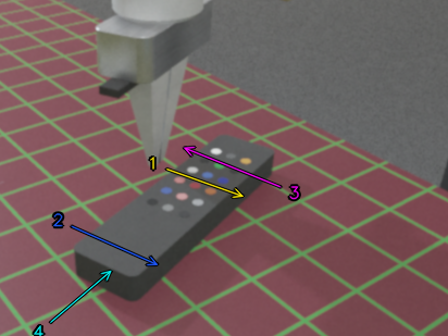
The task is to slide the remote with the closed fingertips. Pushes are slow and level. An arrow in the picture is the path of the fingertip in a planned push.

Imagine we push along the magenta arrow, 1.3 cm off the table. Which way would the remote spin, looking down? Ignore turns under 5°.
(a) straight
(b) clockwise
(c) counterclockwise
c
